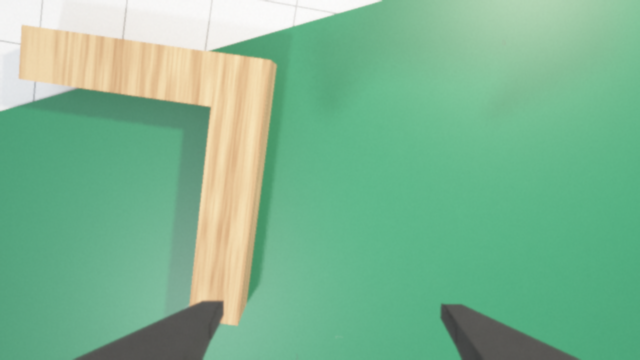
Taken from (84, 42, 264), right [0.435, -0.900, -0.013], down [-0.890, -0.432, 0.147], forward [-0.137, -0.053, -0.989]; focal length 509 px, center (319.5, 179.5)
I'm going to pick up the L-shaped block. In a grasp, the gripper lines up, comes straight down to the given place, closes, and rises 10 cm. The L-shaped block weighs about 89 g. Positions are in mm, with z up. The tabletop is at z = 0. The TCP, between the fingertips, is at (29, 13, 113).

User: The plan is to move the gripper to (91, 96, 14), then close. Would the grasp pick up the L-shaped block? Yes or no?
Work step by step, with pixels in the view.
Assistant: Open fingertips: (160, 40) and (301, 41)
Their height above the table: 14 mm
Way in: a finger hits the L-shaped block at (137, 41).
Answer: No
